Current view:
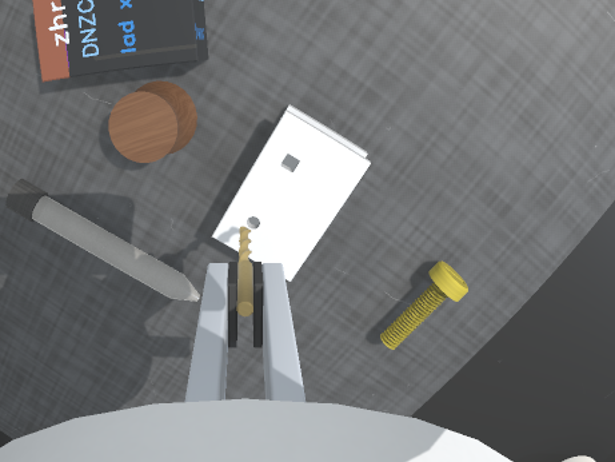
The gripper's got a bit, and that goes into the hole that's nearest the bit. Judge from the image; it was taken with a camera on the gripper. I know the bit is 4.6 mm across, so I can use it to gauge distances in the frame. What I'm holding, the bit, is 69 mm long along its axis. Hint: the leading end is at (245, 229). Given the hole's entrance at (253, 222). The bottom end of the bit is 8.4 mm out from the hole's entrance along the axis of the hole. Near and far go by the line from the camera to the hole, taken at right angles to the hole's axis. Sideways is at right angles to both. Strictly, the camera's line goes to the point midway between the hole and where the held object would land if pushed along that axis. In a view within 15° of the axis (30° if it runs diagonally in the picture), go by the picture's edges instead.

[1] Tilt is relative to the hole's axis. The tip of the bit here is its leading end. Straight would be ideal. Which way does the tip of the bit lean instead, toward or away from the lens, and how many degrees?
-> Away from the lens, 5°

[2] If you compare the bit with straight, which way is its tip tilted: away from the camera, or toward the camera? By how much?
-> Away from the camera, 5 degrees

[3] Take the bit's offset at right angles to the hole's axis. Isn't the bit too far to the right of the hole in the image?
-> No
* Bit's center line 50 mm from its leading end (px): (245, 281)
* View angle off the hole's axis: 21°
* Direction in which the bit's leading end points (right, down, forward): [0.00, -0.39, 0.92]
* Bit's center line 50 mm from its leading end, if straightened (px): (221, 287)
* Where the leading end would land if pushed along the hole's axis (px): (248, 222)
